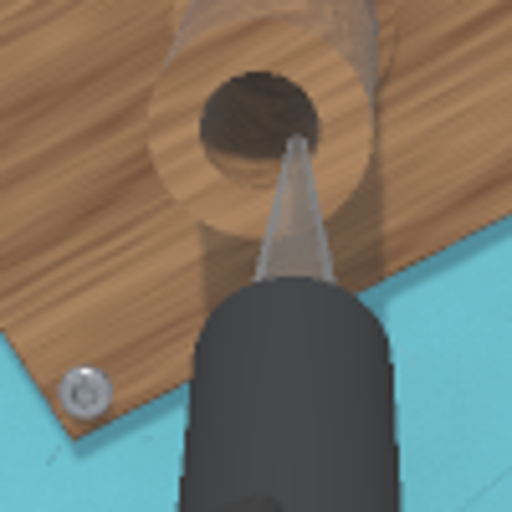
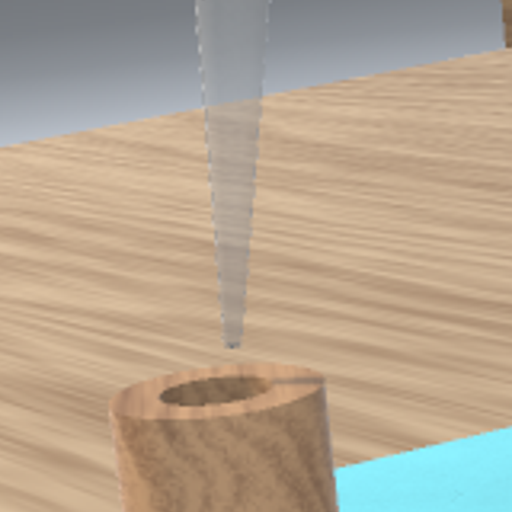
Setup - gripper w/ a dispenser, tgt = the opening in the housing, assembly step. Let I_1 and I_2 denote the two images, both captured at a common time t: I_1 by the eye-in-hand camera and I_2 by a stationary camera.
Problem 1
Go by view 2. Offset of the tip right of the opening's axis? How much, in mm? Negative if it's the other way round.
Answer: 2.2
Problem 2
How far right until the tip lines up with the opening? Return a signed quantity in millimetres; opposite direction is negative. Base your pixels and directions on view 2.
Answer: -2.2
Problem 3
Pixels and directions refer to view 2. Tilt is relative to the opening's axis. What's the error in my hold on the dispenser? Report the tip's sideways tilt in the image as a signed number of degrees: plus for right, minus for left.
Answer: -6°
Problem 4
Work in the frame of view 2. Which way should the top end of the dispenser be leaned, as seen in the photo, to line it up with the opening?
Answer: Left
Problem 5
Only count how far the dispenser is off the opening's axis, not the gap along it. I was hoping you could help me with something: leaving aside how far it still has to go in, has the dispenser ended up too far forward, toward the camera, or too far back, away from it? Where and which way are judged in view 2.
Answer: back
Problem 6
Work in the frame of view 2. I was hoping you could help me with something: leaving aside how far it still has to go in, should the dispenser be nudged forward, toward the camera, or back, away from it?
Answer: forward
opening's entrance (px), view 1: (259, 130)
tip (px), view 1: (297, 144)
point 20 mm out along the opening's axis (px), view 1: (246, 189)
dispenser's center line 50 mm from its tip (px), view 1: (292, 386)
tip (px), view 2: (232, 345)
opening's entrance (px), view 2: (216, 390)
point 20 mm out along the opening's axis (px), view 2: (193, 195)
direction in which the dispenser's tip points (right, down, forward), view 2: [0.01, 0.96, 0.28]
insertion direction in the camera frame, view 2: [0.12, 0.96, 0.26]
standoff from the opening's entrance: 3.7 mm
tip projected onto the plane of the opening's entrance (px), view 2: (236, 381)
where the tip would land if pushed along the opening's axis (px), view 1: (298, 134)
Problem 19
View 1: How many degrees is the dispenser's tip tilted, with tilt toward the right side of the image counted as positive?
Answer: -3°
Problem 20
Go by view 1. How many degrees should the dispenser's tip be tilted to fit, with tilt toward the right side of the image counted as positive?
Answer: 3°
